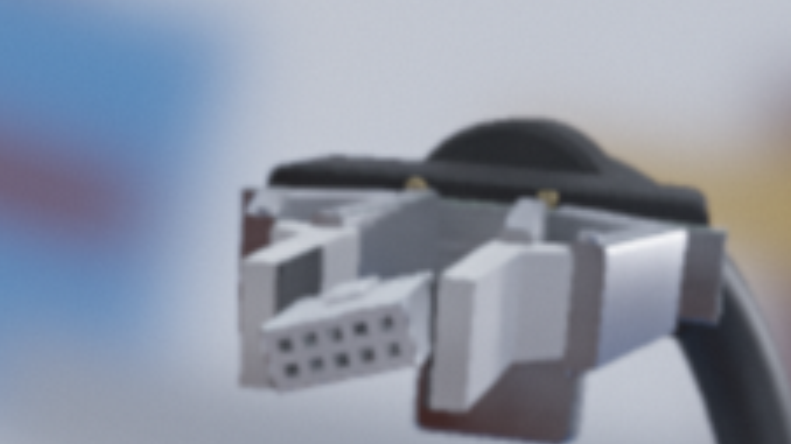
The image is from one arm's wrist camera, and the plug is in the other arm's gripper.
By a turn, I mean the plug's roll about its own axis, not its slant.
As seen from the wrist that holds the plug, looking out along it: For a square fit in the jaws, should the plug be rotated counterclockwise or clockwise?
Counterclockwise
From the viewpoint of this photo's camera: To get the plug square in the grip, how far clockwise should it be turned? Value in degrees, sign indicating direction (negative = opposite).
16.7
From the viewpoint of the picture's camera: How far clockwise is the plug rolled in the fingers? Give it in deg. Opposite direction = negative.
-16.7
